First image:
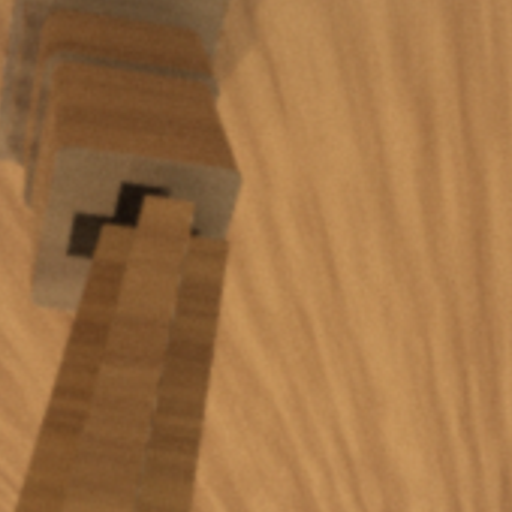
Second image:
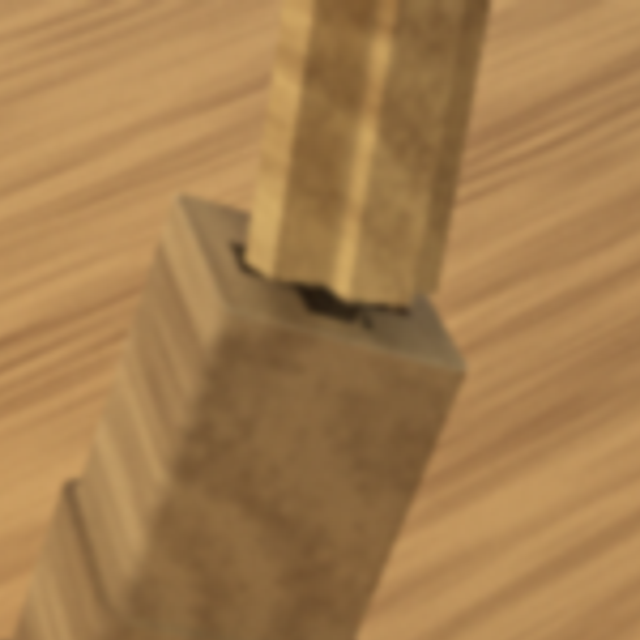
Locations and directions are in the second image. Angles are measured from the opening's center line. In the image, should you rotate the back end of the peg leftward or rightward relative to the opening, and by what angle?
Rightward, 11°

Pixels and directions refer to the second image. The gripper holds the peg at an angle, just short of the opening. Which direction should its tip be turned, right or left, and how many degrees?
Left, 11 degrees

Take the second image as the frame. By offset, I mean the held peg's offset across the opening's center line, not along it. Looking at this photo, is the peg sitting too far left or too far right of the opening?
It's sitting too far right.

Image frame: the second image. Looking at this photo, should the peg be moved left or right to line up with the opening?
It should be moved left.

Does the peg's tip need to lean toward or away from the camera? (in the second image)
It needs to lean away from the camera.

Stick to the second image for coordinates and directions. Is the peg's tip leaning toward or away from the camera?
It's leaning toward the camera.

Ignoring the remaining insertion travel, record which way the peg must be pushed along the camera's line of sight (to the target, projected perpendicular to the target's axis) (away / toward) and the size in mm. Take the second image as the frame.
Away, 5 mm

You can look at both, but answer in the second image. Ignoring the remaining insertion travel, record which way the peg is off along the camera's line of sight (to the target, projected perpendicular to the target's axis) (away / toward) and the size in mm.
Toward, 5 mm

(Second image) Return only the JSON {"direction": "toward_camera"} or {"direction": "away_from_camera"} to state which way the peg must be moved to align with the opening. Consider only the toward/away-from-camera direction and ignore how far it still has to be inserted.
{"direction": "away_from_camera"}
